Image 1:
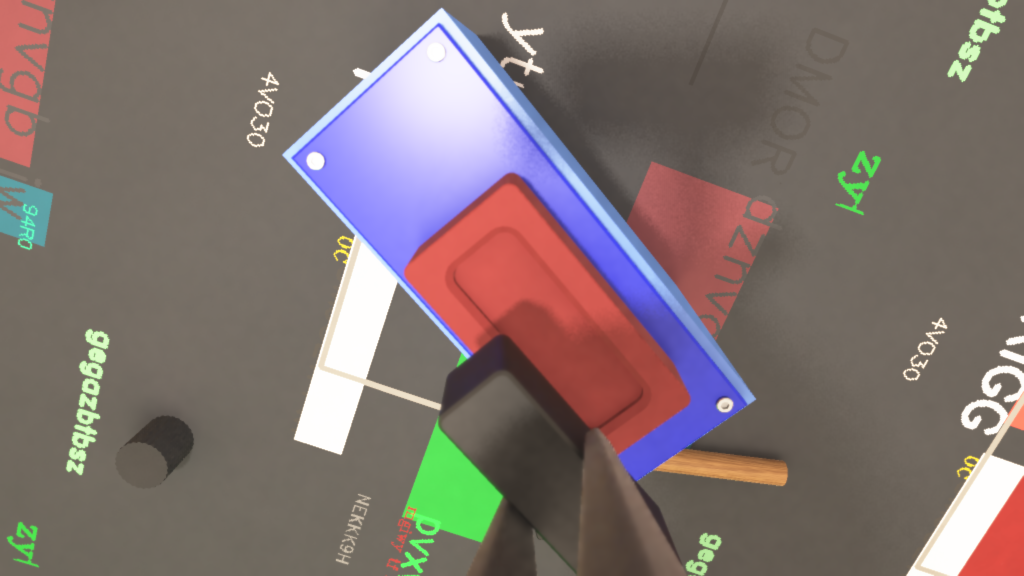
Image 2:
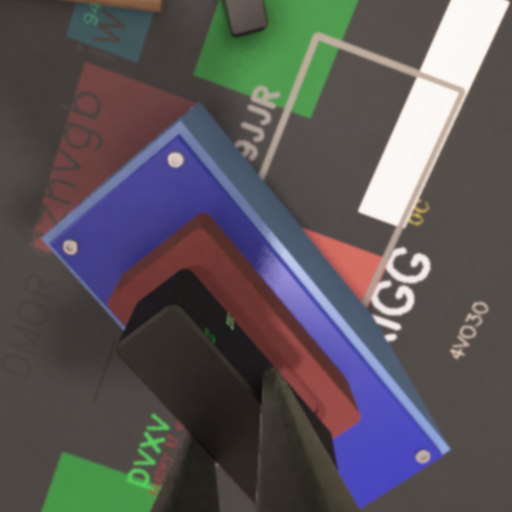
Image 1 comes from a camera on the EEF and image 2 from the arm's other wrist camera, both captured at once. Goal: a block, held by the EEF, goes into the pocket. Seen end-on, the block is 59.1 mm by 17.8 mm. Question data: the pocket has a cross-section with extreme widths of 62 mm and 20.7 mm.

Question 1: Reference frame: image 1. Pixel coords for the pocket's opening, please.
[550, 338]
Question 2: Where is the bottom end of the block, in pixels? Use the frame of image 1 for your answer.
[556, 446]
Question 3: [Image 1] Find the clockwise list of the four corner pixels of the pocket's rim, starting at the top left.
[446, 276], [506, 227], [649, 397], [590, 439]
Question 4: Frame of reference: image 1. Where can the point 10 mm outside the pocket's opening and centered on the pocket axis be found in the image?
[551, 352]
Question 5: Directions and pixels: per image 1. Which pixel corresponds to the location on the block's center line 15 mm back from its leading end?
[561, 480]
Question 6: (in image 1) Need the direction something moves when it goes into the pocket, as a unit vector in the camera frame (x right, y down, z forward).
[0.03, -0.29, 0.96]
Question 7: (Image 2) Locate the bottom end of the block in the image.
[235, 372]
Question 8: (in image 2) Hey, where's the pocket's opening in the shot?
[235, 361]
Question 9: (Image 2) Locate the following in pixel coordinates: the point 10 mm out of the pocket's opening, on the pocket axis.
[236, 376]
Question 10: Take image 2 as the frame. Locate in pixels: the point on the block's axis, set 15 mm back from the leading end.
[233, 404]
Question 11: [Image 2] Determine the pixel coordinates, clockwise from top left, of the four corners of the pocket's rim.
[144, 307], [197, 266], [324, 414], [271, 450]
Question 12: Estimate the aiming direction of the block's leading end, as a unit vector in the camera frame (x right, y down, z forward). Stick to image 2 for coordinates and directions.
[0.09, -0.30, 0.95]
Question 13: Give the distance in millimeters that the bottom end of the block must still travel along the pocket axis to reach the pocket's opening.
34 mm
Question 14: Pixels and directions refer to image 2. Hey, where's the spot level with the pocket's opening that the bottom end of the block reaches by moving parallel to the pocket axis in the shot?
[234, 320]
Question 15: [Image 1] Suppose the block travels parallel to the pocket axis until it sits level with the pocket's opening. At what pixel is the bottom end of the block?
[551, 384]
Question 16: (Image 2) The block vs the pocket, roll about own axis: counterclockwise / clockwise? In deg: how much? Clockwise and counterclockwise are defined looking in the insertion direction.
0.0°
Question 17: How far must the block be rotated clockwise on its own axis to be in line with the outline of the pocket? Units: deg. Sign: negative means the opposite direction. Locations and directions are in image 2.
0.0
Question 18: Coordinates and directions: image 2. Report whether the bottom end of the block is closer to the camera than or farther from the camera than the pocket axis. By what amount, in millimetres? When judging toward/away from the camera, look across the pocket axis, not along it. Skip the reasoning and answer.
14 mm closer
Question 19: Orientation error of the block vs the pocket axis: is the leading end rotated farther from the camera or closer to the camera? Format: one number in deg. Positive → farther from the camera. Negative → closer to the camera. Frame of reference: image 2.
-2.4
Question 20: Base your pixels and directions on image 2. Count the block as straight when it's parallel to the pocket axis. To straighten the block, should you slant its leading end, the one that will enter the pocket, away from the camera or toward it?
away
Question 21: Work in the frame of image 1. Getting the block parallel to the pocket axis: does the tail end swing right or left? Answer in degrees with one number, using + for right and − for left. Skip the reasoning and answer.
-2.6
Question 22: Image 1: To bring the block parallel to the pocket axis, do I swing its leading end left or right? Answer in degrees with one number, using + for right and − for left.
2.6
